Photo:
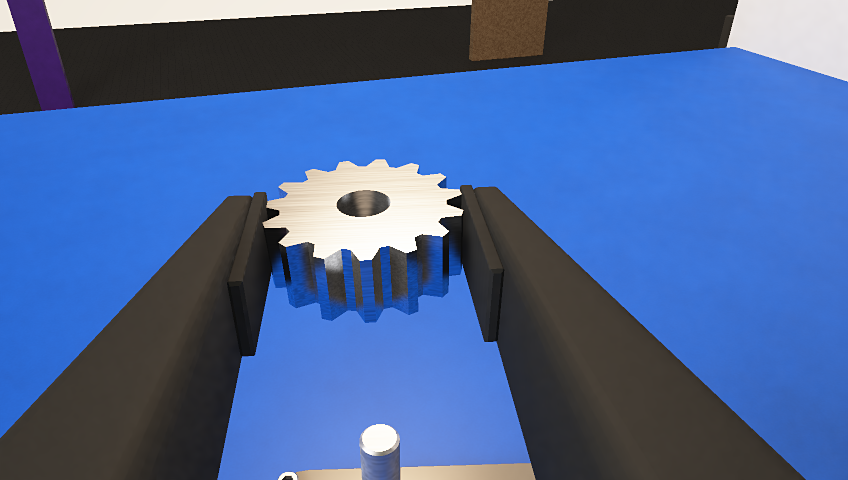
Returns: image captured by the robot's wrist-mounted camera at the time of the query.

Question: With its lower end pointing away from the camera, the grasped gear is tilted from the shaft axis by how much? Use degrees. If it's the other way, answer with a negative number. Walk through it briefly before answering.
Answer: Lower end at [368, 260]
10 mm back along its center line: [364, 216]
If it were straight, that would be at [366, 215]
The difference has a component of 1.0 px nearer to the camera
At about 2.59 px/mm, that's 1.0 / 2.59 = 0.4 mm
Its tail end leans asin(0.4 / 10) = 2° that way, so its lower end points further from the camera
Answer: 2
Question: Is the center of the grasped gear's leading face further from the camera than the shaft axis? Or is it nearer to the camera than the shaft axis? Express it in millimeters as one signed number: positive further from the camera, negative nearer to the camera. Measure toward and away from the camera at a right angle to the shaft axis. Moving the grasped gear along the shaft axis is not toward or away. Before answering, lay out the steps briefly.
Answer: Lower end at [368, 260], shaft at [379, 437]
Gap along the axis ≈ 45.6 mm
Pushed straight on, it lands at [375, 426]
Its miss has a component of 11.2 px further from the camera
Scale that way ≈ 3.4 px/mm
Offset = 11.2 / 3.4 = 3.3 mm
Answer: 3.3
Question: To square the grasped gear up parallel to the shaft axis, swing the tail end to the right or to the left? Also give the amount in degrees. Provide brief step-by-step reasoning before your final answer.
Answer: Lower end at [368, 260]
10 mm back along its center line: [364, 216]
If it were straight, that would be at [366, 215]
The difference has a component of 1.6 px to the left
At about 5.44 px/mm, that's 1.6 / 5.44 = 0.3 mm
Its tail end leans asin(0.3 / 10) = 2° that way, so its lower end points to the right
Answer: 2 deg right
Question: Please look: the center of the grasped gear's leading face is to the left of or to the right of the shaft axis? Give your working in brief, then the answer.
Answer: Lower end at [368, 260], shaft at [379, 437]
Gap along the axis ≈ 45.6 mm
Pushed straight on, it lands at [375, 426]
Its miss has a component of 3.8 px to the left
Scale that way ≈ 4.38 px/mm
Offset = 3.8 / 4.38 = 0.9 mm
Answer: Left
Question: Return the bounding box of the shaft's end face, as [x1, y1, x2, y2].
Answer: [362, 424, 396, 451]
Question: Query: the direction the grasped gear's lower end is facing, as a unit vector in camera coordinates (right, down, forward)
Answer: [0.02, 0.84, 0.55]
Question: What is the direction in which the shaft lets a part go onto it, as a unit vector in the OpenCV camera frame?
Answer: [-0.01, 0.86, 0.51]
